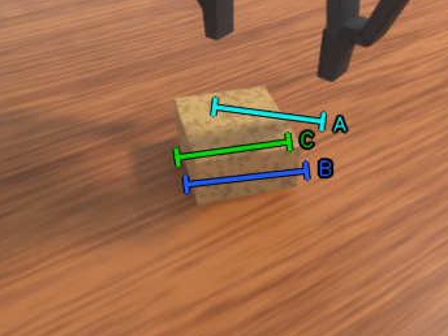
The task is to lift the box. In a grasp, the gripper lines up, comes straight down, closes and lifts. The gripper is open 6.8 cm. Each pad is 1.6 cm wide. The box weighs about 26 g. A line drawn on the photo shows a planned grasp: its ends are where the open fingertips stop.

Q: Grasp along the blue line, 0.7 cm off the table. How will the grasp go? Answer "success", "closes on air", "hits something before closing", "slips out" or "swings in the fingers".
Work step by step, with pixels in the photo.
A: Open fingertips: (186, 184) and (306, 170)
Way in: clear.
The fingers overlap it by 2.2 cm from their tips.
Width at the pads: 5.7 cm
Once gripped, the pads press on it head-on.
Weight: about 26 g
Center of mass: (233, 141), 2.7 cm horizontally from the middle of where it's gripped
The pads can hold that.
Answer: success
